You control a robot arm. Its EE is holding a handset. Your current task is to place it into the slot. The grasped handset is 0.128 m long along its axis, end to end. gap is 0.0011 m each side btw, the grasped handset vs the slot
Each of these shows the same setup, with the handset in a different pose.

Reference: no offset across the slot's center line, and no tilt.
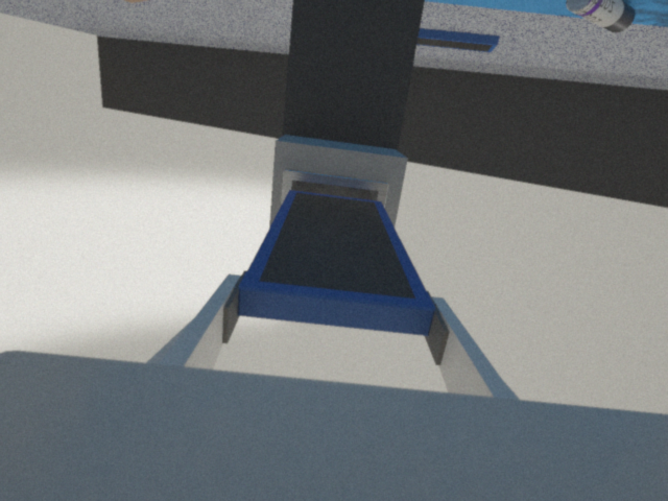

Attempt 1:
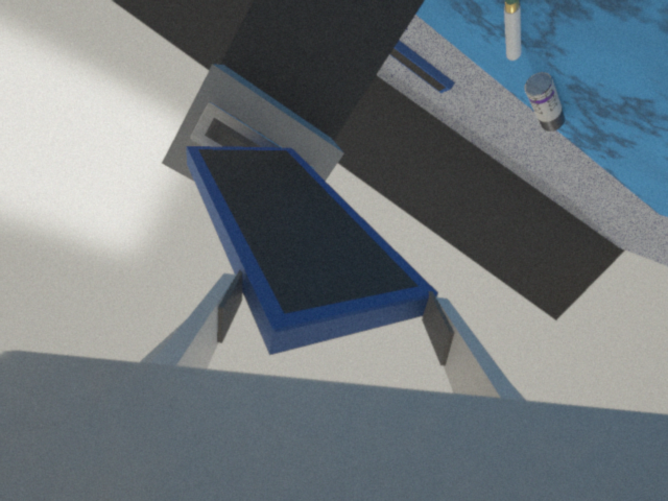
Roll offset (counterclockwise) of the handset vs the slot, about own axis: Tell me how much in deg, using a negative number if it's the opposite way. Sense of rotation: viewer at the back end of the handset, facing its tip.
27
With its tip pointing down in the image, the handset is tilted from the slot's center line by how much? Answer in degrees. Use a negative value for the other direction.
-11
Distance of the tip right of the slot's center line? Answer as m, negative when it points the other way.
-0.006
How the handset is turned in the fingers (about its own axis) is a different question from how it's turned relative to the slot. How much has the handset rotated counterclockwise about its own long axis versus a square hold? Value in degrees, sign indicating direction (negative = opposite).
-3
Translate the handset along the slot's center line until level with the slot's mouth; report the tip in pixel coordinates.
[244, 148]

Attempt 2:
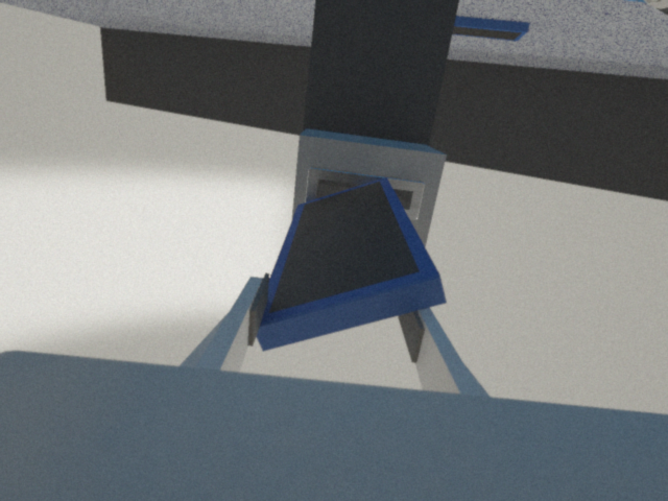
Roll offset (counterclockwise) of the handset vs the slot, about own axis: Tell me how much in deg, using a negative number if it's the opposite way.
25
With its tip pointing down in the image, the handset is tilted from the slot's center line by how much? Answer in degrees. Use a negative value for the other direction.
-1
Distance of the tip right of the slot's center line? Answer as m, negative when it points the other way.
-0.012
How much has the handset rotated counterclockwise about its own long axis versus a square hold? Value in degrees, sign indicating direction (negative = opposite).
25
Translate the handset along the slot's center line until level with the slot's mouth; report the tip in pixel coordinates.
[343, 197]

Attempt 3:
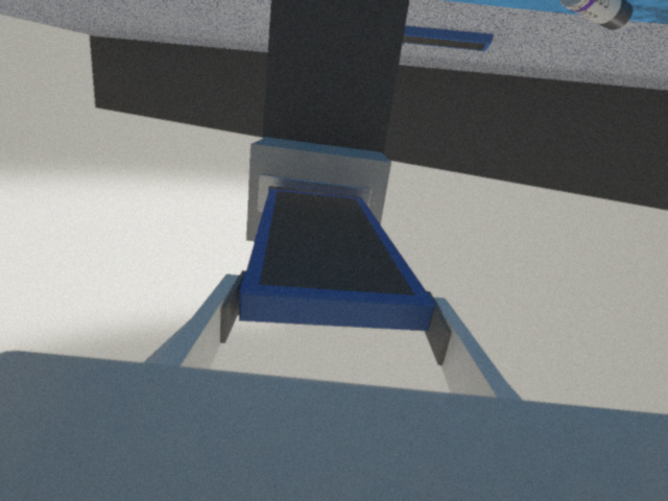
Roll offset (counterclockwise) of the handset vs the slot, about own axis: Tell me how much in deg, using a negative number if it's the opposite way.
0
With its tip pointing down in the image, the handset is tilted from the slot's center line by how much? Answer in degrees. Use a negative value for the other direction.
-1
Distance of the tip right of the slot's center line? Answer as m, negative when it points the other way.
0.002
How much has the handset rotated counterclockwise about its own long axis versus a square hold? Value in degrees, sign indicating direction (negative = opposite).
0
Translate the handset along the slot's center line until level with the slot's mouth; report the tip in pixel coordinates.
[316, 196]

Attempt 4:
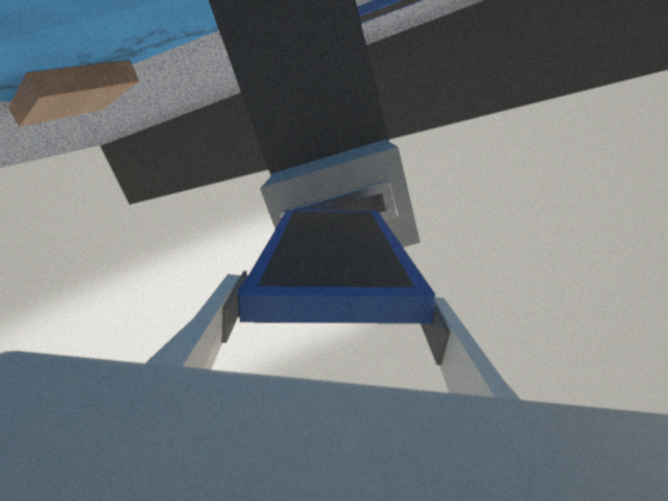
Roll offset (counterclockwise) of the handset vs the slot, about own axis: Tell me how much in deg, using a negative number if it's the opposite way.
-17
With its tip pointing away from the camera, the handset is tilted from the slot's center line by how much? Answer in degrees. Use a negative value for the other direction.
4
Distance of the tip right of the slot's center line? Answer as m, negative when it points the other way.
-0.004
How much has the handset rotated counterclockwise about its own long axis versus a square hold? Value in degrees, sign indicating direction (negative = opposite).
6
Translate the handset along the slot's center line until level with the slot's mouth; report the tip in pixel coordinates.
[332, 216]
